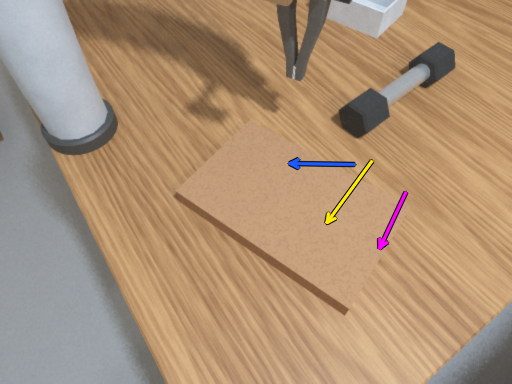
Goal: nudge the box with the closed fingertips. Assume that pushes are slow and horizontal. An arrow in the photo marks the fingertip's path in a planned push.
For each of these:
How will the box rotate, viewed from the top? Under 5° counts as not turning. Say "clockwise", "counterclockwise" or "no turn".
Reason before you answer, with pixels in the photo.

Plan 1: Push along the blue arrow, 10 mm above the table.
Center of mass: (290, 203)
Path: (354, 164) to (290, 163)
Looking along the push, its line passes 56 mm right of the center of mass.
Pushing on the right turns it counterclockwise.
Answer: counterclockwise
